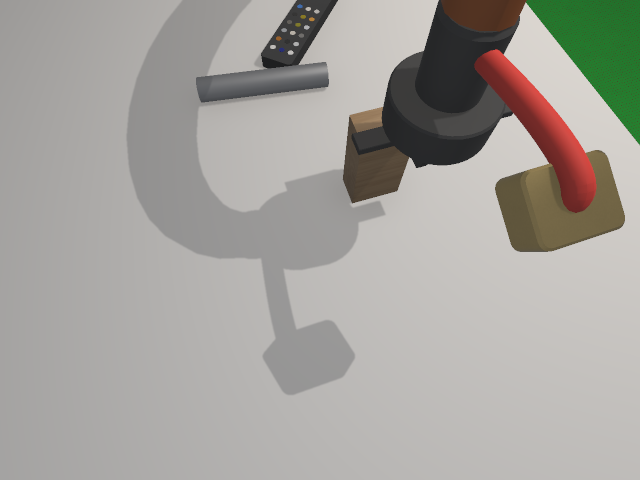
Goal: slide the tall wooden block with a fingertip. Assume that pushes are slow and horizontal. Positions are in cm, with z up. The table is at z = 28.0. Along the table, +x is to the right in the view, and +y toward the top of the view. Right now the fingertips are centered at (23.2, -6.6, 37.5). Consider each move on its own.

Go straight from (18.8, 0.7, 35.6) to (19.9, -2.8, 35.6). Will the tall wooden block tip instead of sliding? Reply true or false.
true

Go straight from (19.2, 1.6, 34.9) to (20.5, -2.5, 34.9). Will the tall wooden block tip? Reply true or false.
true
